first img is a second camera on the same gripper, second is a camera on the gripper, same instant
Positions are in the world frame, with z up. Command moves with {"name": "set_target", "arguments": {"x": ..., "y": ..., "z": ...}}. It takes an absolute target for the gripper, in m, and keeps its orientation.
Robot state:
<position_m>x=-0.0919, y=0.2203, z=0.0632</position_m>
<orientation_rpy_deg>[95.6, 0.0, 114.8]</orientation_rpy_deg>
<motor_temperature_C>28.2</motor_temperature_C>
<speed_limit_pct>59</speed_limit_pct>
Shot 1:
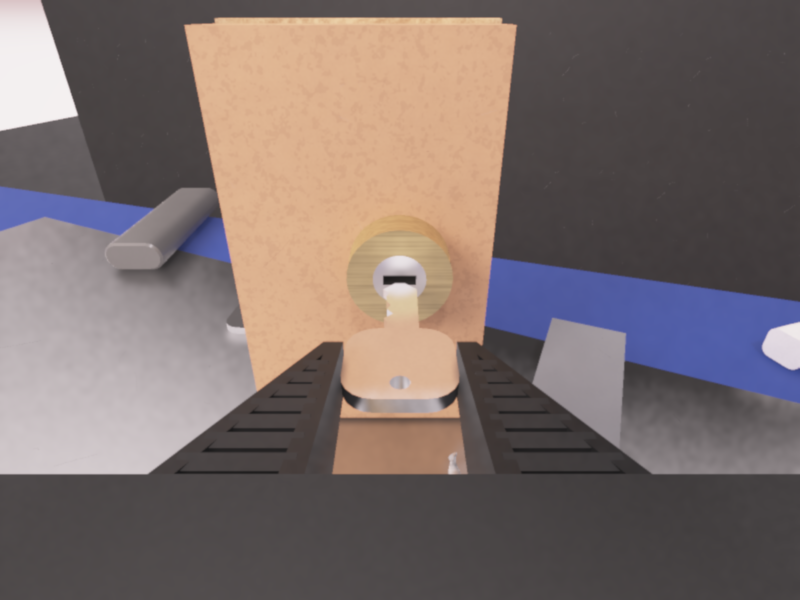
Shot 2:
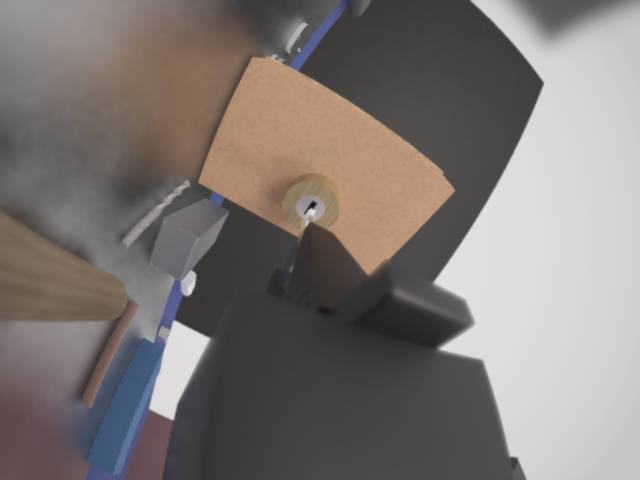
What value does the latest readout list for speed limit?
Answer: 59%

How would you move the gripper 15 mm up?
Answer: {"name": "set_target", "arguments": {"x": -0.0919, "y": 0.2203, "z": 0.0782}}
